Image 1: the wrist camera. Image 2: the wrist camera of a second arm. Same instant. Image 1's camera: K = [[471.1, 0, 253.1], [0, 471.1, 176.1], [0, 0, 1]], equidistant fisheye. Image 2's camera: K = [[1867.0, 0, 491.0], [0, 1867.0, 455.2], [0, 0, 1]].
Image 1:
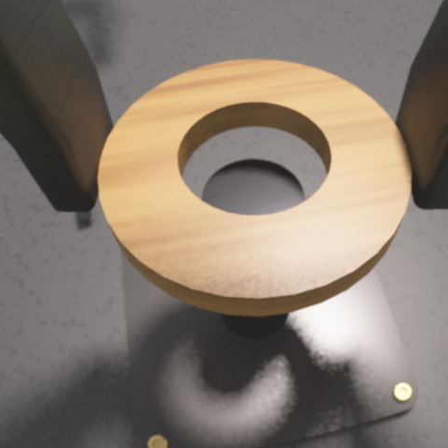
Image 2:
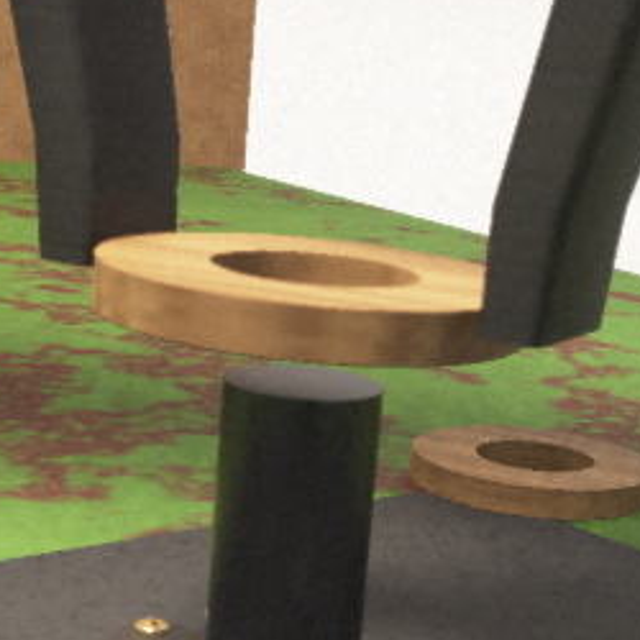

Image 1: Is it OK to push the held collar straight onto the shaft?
Yes. It's lined up and straight, so slide it straight on.

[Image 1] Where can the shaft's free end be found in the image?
[253, 197]

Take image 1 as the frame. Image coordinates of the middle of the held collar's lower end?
[254, 177]

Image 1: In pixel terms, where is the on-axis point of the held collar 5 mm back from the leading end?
[254, 160]

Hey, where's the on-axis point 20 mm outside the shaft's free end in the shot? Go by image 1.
[251, 128]

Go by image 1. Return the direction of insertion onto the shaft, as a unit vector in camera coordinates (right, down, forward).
[0.01, 0.64, 0.76]

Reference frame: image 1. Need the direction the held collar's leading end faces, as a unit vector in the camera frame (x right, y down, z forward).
[0.01, 0.64, 0.76]

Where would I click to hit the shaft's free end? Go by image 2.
[304, 381]

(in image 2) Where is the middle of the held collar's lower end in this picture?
[311, 320]

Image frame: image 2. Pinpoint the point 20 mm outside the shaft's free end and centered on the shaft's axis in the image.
[315, 235]

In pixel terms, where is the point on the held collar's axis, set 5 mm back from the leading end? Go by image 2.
[314, 284]

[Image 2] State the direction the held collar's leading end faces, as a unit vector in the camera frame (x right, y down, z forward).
[-0.11, 0.96, 0.24]

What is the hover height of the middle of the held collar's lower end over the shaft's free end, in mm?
8.3 mm

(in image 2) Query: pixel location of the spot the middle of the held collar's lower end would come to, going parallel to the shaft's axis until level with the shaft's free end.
[307, 379]

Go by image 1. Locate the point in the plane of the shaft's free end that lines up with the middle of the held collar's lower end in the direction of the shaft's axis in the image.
[254, 202]
